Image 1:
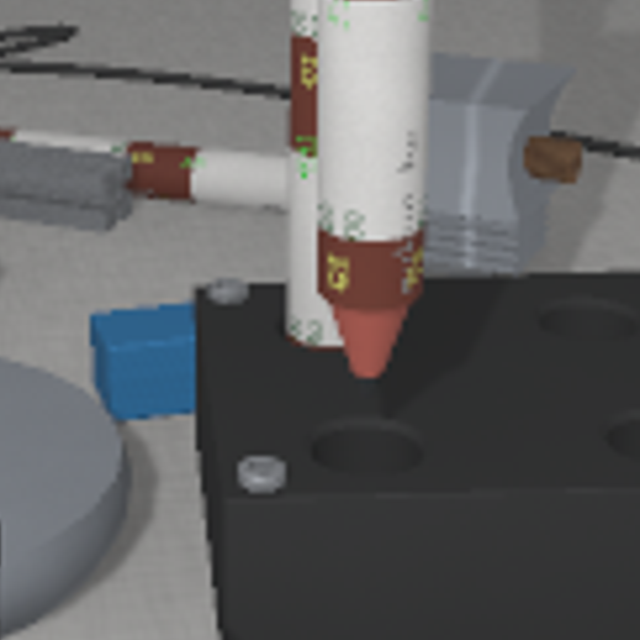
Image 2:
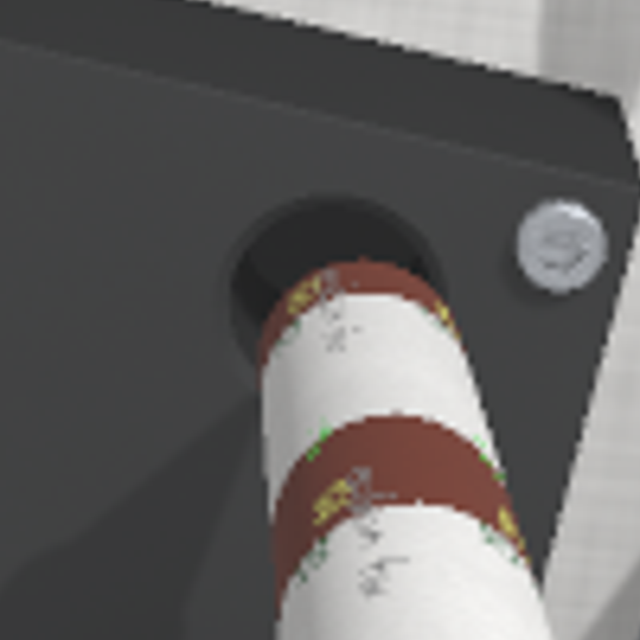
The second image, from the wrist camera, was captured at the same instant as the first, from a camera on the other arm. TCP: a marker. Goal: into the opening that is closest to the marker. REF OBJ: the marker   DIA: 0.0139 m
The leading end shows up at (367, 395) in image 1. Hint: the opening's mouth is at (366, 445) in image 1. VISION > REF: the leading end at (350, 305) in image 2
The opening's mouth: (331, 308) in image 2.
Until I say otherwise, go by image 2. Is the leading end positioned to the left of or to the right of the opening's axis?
Right
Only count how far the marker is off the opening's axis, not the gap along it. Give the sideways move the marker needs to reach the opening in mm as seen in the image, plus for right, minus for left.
-1.4 mm
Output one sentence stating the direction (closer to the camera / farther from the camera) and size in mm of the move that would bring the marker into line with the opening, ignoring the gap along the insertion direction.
Move it 3.0 mm farther from the camera.
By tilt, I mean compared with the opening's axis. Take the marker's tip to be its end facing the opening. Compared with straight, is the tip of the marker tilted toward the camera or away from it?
The tip is tilted 3° away from the camera.
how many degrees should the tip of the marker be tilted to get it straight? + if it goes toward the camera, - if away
+3°
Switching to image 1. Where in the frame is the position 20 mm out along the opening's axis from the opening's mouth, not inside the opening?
(371, 316)
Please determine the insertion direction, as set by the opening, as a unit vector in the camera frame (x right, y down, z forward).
[0.05, 0.91, 0.41]
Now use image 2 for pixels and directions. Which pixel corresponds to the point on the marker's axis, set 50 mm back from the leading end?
(385, 491)
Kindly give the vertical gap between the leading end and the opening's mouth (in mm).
9.4 mm
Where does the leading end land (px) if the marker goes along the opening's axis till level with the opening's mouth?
(349, 270)
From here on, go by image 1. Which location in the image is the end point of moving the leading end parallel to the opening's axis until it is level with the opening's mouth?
(365, 456)
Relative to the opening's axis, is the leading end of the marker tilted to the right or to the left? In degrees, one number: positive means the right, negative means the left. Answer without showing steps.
1
